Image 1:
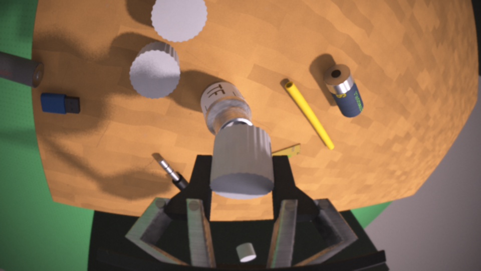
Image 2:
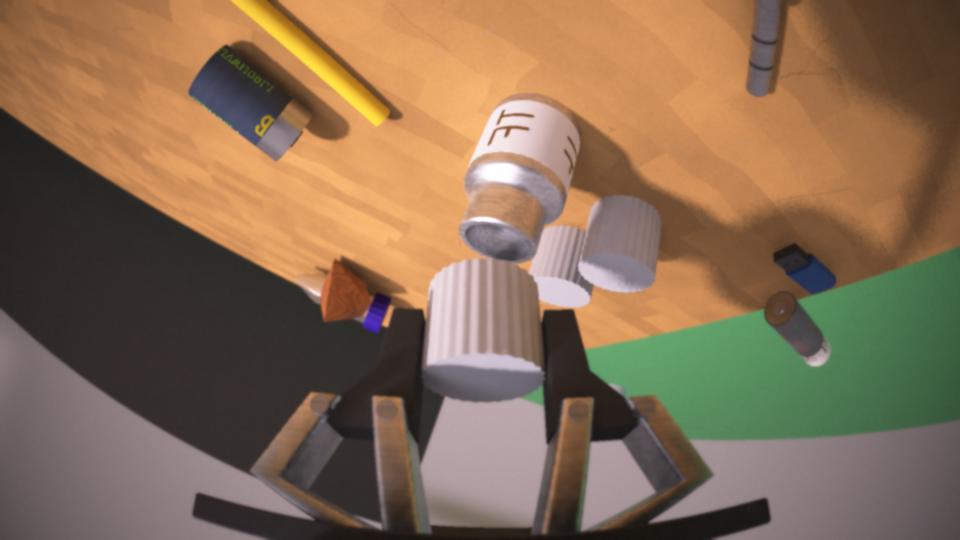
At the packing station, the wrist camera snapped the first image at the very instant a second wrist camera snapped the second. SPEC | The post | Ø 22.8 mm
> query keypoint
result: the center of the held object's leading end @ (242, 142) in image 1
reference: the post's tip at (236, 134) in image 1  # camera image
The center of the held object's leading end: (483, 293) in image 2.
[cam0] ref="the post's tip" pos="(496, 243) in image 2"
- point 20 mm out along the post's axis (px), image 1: (247, 156)
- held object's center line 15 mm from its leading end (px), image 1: (242, 167)
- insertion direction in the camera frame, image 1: [-0.28, -0.58, 0.77]
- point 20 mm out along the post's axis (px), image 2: (474, 308)
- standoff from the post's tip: 14 mm
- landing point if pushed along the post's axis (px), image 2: (498, 251)
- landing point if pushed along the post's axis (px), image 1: (235, 128)
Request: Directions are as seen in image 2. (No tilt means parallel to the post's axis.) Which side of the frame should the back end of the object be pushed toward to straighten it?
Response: Left
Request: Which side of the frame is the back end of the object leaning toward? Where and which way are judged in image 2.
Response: Right
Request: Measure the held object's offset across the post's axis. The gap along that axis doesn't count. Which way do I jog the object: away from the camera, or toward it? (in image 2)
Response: toward
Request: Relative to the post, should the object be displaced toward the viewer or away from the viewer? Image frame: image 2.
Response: Toward the viewer
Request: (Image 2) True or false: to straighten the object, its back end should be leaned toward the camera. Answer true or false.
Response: false
